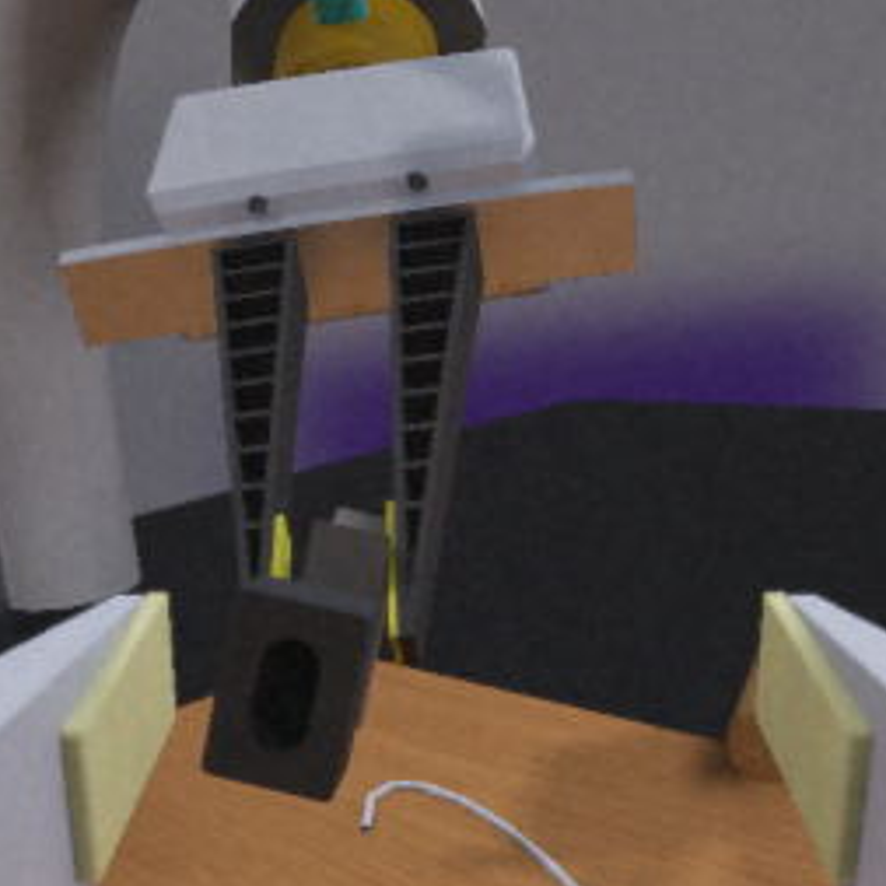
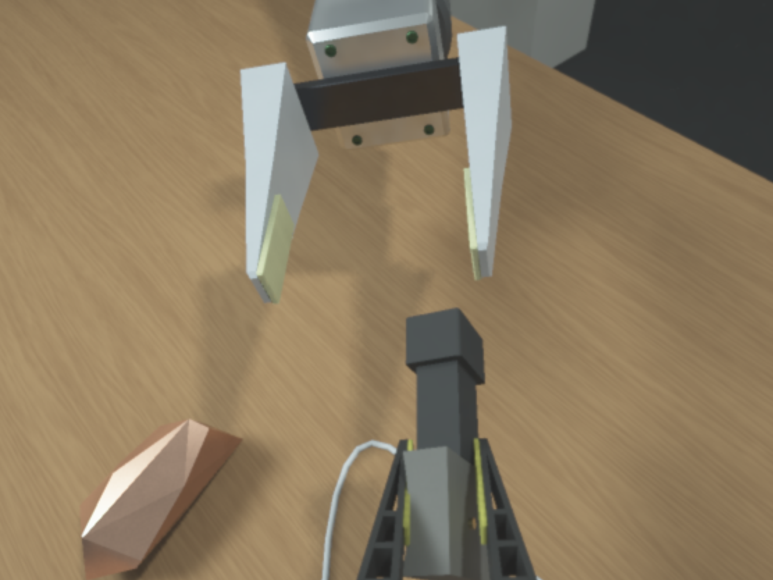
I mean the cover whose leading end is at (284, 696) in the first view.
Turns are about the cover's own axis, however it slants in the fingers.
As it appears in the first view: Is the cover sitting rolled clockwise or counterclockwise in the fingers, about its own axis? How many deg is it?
clockwise, 20 degrees
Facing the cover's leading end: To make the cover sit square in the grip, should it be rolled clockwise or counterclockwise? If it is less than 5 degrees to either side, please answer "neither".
counterclockwise
